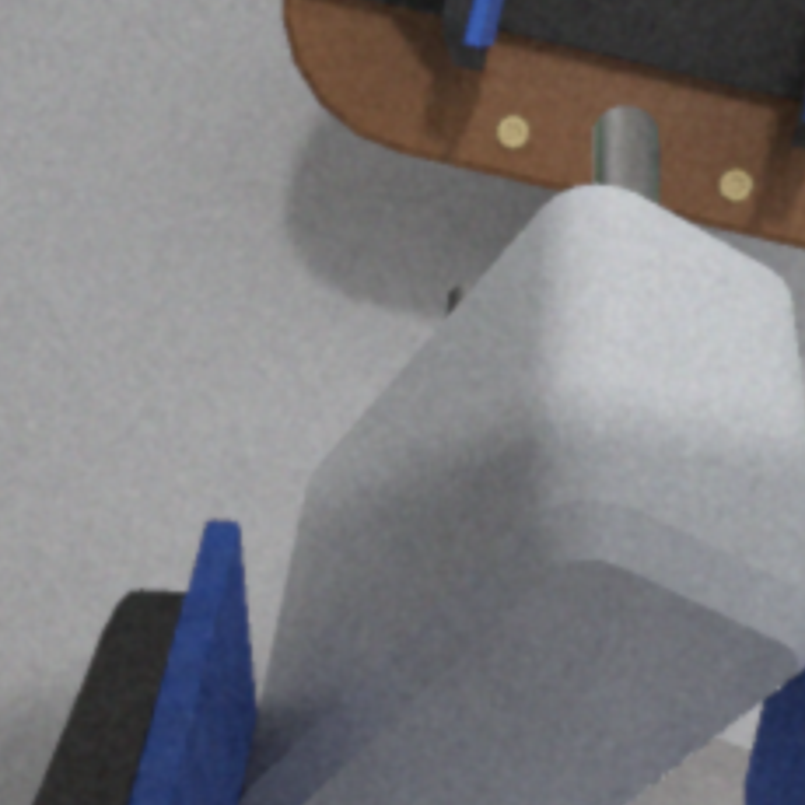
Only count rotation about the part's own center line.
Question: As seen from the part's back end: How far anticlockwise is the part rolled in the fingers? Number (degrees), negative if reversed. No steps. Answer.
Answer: -31
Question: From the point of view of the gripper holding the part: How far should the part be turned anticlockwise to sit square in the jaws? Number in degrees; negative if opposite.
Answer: 31
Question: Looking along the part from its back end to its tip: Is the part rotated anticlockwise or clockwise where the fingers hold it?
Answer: clockwise
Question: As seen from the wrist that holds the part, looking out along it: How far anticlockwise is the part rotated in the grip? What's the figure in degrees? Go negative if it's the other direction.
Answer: -31
